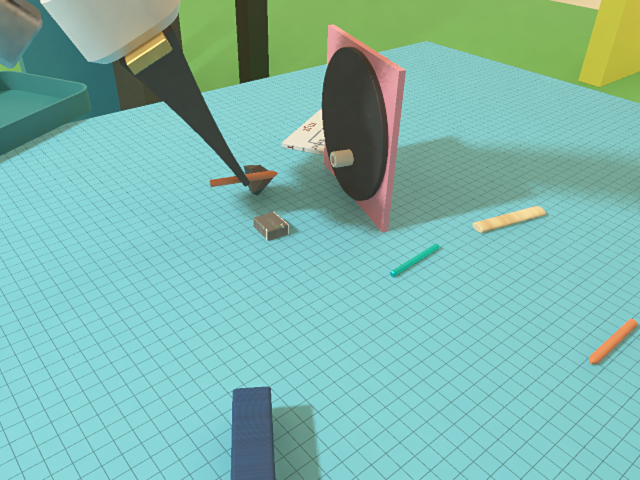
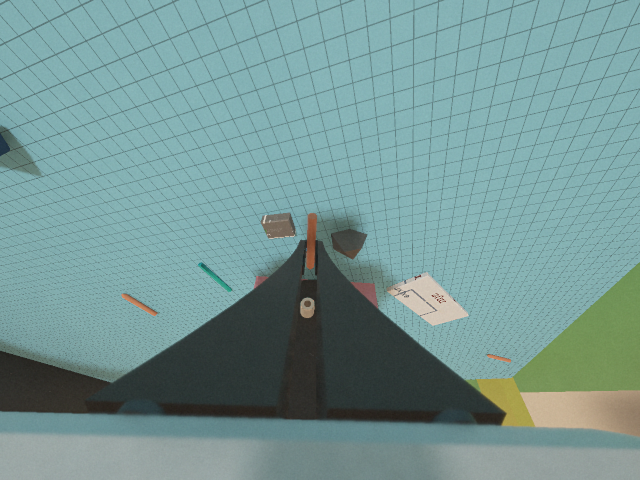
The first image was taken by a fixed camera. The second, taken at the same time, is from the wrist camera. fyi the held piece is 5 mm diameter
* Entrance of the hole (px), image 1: [332, 159]
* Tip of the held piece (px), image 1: [277, 173]
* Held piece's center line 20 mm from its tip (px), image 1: [248, 177]
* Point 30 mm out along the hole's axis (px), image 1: [291, 165]
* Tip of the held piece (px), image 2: [310, 268]
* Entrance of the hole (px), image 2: [307, 303]
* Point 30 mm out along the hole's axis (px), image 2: [308, 281]
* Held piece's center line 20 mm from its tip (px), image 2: [311, 248]
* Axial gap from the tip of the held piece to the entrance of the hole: 39.7 mm
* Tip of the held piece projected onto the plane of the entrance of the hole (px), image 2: [308, 298]
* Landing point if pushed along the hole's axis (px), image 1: [332, 165]
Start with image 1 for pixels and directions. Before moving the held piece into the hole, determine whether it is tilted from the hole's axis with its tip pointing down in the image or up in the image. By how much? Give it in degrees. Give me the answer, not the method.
0.2° up
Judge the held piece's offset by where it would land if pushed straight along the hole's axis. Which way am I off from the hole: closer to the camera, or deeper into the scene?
Deeper into the scene.
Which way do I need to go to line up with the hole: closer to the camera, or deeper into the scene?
Closer to the camera.
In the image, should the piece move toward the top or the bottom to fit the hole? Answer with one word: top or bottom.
top
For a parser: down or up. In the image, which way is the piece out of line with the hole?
down
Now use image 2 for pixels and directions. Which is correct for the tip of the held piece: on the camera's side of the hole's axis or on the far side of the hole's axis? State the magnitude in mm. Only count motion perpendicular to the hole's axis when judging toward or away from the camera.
4.1 mm to the far side
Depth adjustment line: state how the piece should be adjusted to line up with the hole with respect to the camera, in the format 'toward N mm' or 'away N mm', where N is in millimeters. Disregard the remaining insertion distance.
toward 4.1 mm
